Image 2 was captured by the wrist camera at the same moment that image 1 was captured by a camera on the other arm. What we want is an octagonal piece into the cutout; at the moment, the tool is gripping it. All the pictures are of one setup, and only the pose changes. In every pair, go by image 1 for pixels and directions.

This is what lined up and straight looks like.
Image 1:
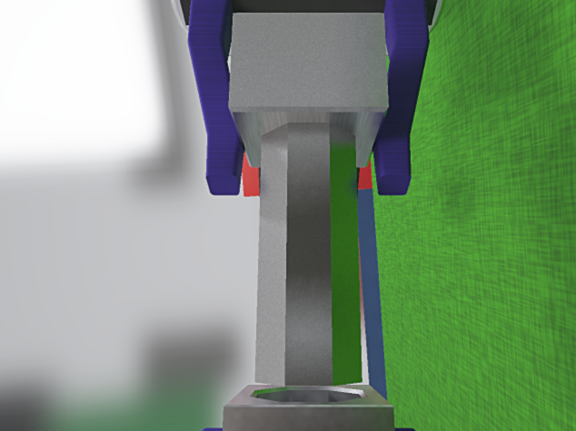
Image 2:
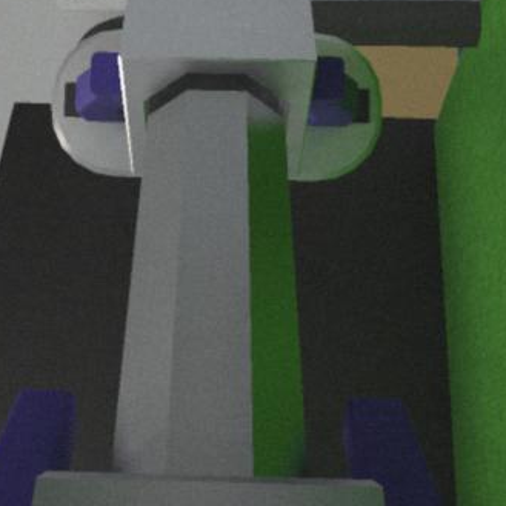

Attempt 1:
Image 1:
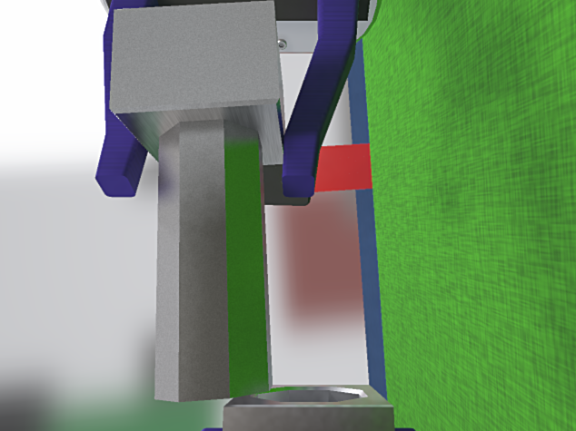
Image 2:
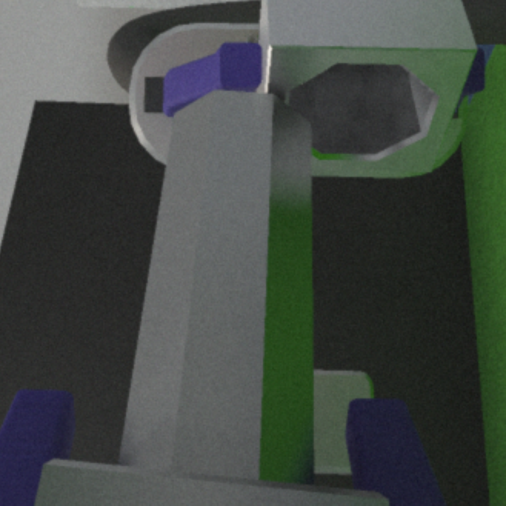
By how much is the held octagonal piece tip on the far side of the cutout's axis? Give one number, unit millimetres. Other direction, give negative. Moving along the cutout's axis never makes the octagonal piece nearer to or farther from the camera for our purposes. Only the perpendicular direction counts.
-4

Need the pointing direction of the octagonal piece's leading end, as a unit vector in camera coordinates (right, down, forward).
[0.07, 0.97, -0.24]
